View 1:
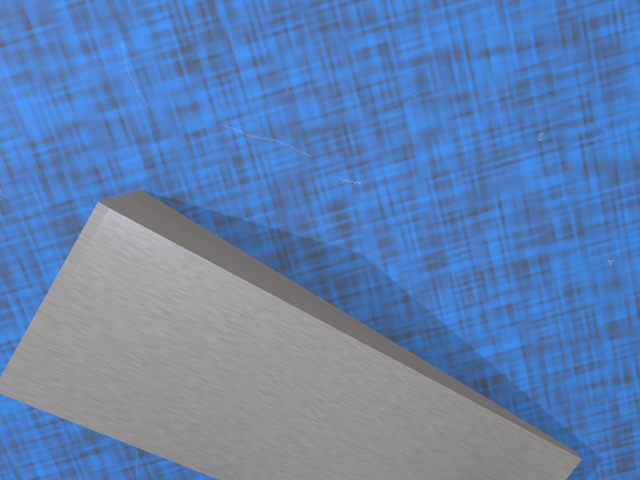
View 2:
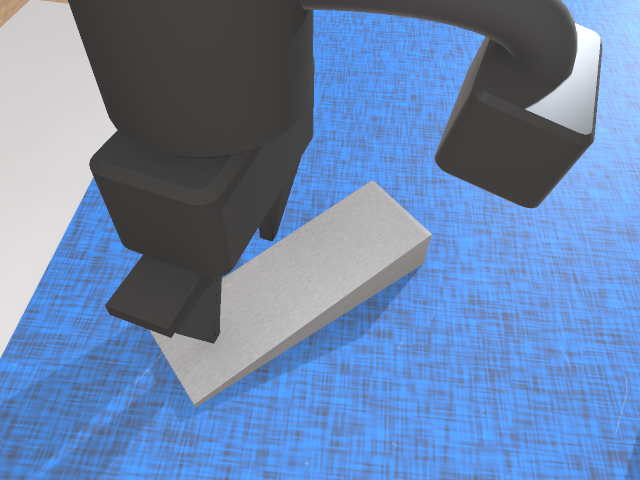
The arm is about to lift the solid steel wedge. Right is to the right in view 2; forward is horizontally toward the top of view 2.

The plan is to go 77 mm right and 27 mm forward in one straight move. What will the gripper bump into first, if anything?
The solid steel wedge
